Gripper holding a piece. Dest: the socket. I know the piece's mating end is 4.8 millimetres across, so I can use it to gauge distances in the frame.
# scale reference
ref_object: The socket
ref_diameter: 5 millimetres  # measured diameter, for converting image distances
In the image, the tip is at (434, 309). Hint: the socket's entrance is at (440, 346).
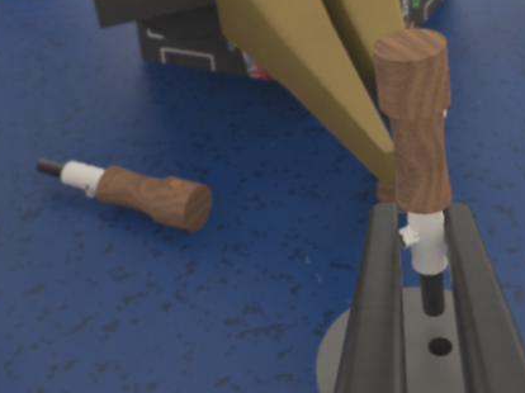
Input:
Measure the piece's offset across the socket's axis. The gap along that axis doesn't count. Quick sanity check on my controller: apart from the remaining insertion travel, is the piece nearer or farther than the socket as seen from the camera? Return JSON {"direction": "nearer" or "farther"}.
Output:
{"direction": "farther"}
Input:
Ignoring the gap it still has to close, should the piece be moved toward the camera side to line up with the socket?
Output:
Yes
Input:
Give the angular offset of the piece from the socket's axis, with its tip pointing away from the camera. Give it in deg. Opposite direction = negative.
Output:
+0.2
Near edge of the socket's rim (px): (440, 356)
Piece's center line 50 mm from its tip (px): (414, 98)
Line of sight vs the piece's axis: 47.5 degrees
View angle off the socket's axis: 45.4 degrees
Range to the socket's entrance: 18.8 cm
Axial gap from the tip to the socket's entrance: 3 mm
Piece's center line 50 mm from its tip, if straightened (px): (429, 97)
